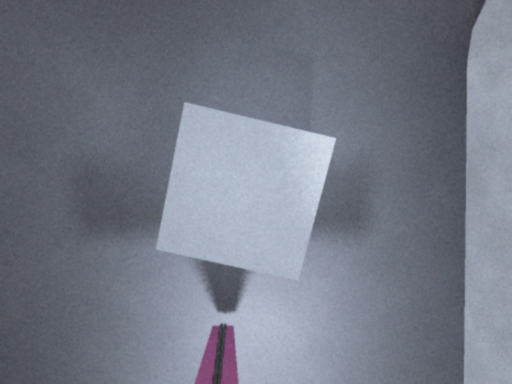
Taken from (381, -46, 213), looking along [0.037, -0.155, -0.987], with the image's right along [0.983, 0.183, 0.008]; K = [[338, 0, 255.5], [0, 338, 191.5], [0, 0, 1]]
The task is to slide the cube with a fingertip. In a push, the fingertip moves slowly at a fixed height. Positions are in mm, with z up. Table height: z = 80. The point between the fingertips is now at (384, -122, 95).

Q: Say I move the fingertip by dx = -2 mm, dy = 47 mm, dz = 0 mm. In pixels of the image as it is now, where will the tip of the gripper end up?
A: (239, 219)

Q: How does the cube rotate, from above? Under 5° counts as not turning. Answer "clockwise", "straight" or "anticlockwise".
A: straight
